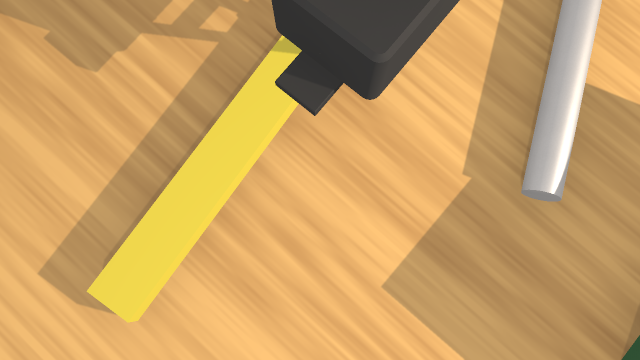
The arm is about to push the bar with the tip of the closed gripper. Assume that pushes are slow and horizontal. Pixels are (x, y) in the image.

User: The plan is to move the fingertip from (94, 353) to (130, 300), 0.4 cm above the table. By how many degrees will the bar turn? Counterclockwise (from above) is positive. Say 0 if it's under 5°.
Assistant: 0
